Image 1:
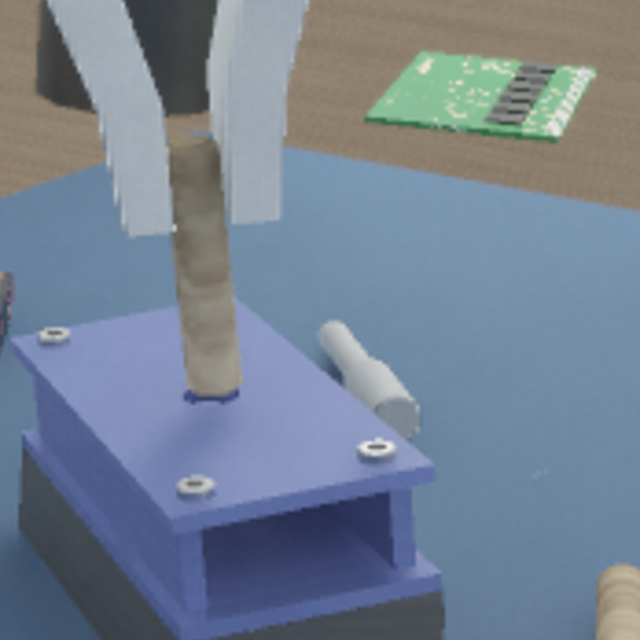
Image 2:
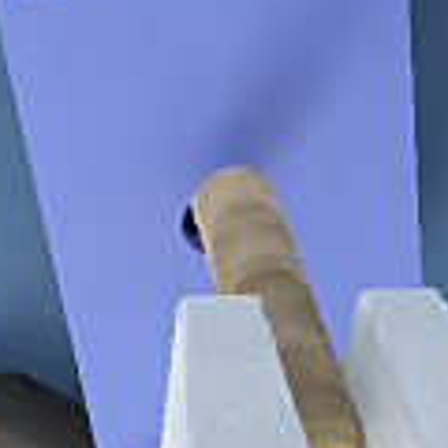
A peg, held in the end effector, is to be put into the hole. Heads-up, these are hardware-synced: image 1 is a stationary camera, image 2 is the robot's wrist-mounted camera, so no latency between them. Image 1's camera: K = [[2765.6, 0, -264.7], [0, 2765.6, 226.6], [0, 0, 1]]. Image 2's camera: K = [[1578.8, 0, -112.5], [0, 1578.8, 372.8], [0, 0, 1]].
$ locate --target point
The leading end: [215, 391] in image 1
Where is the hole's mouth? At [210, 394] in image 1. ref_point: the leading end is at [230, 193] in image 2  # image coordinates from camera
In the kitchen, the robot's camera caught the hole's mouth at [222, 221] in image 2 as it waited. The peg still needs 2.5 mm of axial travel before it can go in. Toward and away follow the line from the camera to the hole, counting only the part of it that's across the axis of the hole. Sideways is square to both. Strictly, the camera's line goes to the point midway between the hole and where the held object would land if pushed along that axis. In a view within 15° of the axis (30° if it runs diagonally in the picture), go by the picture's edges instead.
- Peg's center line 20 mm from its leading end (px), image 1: [201, 254]
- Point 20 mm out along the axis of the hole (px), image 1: [198, 261]
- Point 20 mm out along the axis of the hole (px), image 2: [263, 349]
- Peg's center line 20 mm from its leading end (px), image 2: [276, 328]
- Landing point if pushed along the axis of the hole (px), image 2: [225, 178]
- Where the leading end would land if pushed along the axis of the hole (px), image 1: [216, 407]

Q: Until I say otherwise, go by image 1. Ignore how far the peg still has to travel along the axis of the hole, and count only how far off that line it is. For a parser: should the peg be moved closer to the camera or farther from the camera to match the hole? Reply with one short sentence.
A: It should be moved farther from the camera.

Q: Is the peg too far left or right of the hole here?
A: right

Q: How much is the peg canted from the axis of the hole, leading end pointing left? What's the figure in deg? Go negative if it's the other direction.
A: -1

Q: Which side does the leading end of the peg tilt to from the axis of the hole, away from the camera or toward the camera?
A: Toward

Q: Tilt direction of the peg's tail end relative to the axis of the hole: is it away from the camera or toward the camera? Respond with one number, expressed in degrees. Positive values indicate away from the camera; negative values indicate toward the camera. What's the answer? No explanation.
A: +2

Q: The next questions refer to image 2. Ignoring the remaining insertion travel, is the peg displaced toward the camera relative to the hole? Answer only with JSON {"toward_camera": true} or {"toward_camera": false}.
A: {"toward_camera": true}

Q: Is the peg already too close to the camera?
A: Yes
